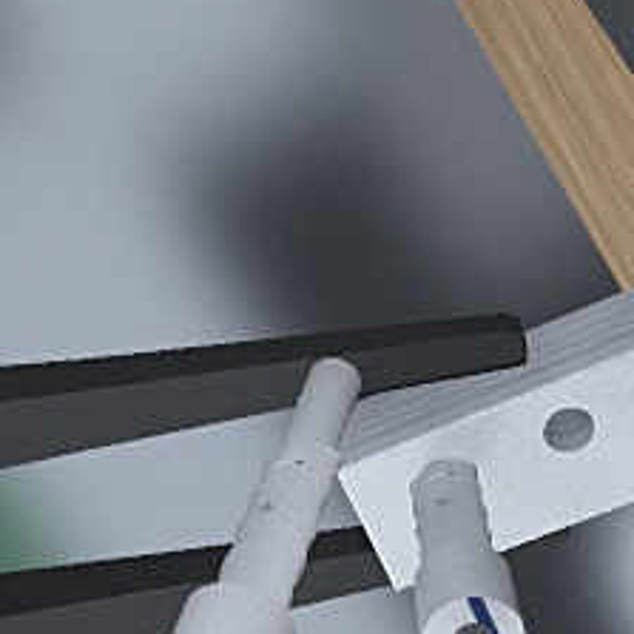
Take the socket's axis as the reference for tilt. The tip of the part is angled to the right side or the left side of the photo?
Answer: It is angled to the right side.

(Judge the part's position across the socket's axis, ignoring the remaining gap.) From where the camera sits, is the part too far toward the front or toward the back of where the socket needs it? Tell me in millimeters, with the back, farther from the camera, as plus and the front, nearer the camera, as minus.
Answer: -23 mm

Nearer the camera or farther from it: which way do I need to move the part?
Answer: Farther from it.

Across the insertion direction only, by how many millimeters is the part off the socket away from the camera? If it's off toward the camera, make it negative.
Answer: -23 mm

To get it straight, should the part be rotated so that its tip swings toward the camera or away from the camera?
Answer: Away from the camera

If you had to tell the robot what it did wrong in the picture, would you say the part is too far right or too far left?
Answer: I'd say it's too far left.

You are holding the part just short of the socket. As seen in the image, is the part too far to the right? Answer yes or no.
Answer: No
